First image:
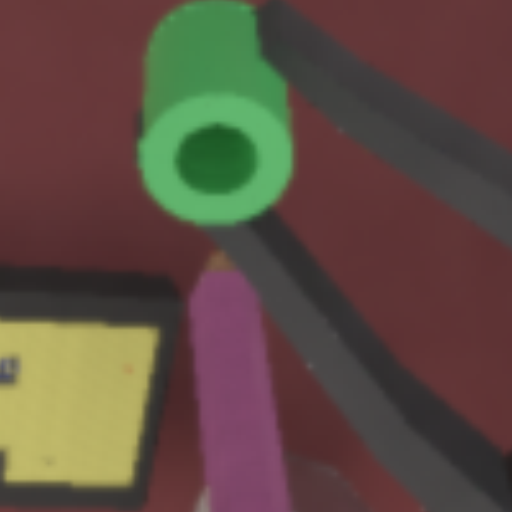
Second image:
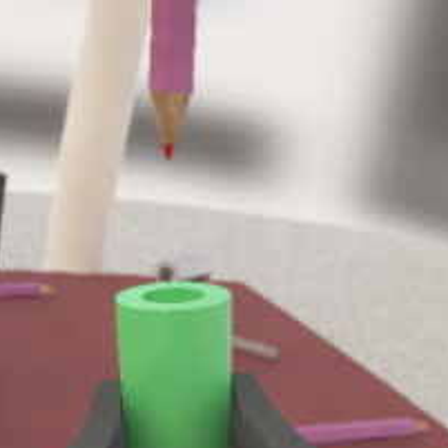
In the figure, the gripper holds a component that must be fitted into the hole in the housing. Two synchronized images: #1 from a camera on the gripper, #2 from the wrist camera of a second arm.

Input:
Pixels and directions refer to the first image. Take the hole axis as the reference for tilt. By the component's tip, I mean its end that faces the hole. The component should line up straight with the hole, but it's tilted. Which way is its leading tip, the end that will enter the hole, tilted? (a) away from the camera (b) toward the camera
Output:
a

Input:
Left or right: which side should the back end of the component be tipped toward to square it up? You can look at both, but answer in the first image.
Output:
Left
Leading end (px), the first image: (217, 249)
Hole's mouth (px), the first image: (216, 160)
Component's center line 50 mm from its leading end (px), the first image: (240, 437)
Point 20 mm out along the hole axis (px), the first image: (218, 220)
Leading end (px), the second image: (168, 160)
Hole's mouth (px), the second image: (173, 295)
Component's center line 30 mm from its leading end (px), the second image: (174, 15)
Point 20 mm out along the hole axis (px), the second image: (170, 202)
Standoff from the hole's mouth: 28.8 mm
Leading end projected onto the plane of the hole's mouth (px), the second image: (172, 295)
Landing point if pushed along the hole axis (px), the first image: (215, 160)
